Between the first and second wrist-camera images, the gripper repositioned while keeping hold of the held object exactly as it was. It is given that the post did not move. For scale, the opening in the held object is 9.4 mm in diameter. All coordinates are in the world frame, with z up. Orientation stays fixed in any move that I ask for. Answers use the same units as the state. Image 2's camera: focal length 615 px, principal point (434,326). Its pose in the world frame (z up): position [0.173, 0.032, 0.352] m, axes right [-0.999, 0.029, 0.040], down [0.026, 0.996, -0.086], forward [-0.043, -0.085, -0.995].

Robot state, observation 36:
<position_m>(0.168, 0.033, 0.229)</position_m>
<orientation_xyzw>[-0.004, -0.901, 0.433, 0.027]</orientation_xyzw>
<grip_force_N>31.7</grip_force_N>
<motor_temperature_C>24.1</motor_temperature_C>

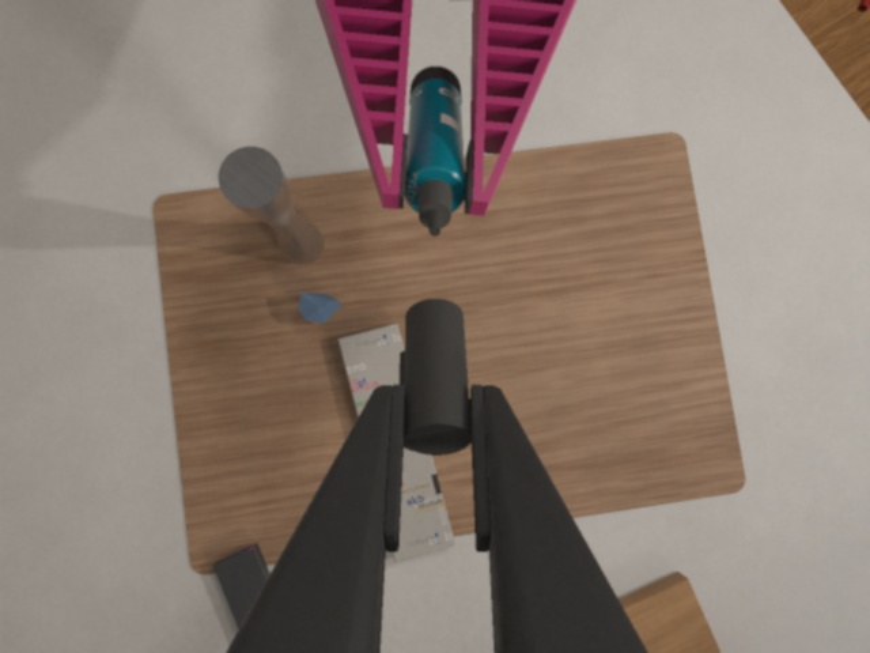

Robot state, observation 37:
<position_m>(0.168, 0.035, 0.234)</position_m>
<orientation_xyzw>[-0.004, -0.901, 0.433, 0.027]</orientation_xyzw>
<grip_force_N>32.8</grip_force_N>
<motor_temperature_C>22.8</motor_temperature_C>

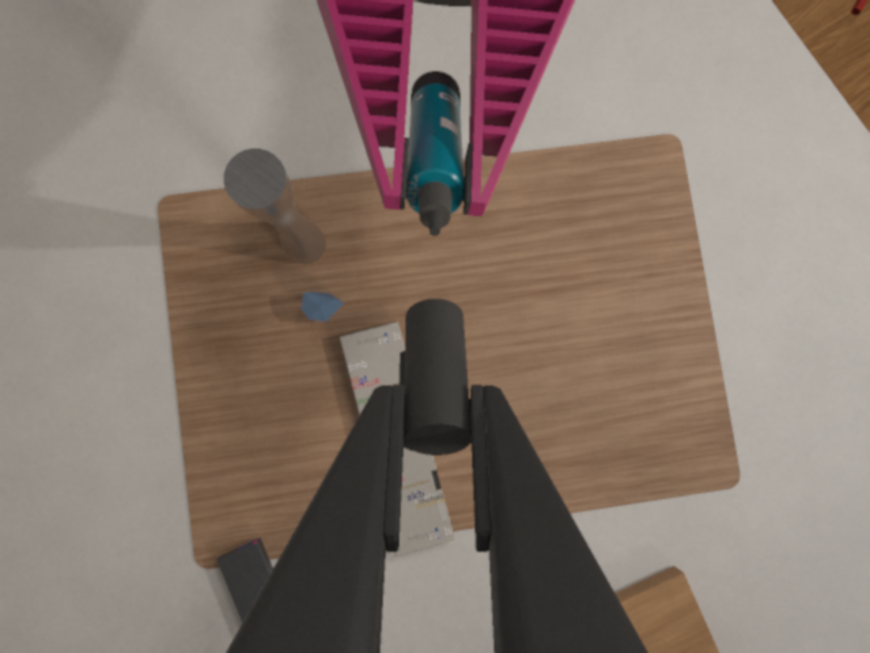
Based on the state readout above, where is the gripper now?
(0.168, 0.035, 0.234)

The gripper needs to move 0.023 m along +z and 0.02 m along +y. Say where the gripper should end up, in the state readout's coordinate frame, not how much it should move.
(0.168, 0.055, 0.257)
